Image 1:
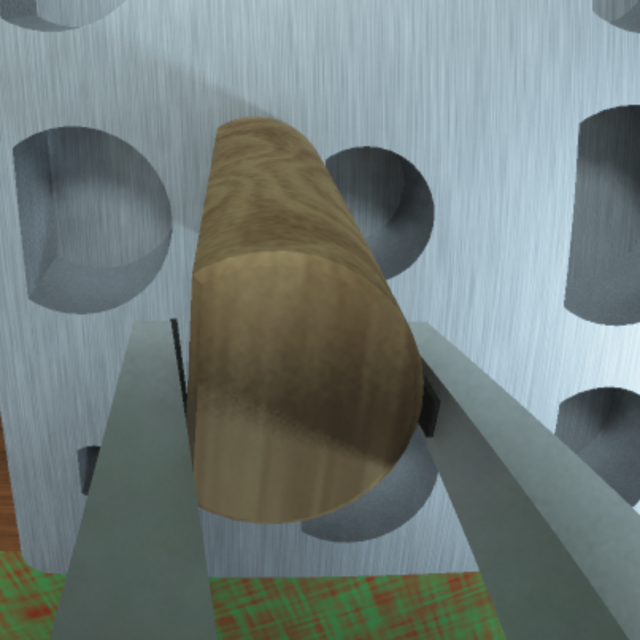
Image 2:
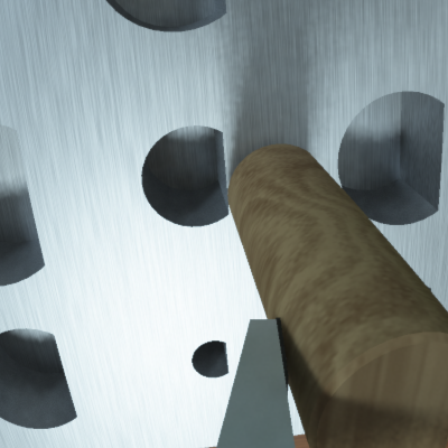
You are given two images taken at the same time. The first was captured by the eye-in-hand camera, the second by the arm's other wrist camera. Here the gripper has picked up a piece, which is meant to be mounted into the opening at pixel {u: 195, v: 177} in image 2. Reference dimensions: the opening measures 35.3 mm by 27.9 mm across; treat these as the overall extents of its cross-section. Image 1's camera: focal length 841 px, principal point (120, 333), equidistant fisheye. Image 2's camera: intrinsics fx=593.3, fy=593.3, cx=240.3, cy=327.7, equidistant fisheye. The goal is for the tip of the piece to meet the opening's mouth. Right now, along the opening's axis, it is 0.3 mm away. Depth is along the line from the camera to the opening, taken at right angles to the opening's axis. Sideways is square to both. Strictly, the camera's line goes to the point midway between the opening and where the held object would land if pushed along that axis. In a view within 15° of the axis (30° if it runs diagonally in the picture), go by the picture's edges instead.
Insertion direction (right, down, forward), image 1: [0.13, -0.37, 0.92]
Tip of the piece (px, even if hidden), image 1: (255, 186)

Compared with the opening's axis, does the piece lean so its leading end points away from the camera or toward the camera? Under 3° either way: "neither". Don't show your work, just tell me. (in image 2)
neither
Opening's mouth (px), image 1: (365, 216)

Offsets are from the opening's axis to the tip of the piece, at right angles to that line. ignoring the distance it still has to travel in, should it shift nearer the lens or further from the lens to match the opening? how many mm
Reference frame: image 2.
nearer the lens, 16 mm

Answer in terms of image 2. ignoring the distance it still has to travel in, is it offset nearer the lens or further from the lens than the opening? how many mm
further from the lens, 16 mm
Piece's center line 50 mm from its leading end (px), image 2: (314, 253)
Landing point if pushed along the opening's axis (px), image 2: (278, 192)
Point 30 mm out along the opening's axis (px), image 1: (386, 250)

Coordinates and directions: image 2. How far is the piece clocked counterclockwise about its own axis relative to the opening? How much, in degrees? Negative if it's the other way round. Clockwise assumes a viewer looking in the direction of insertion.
-4.1
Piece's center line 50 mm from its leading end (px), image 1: (261, 240)

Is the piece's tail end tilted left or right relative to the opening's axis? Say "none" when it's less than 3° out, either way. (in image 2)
none
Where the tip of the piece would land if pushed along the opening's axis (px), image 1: (255, 185)
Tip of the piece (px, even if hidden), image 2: (278, 192)

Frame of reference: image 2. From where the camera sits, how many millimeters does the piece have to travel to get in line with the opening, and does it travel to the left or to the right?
24 mm, to the left

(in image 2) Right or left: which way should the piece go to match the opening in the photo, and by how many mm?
Left, 24 mm

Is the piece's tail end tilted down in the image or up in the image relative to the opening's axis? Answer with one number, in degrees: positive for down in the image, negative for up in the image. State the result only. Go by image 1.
-0.2
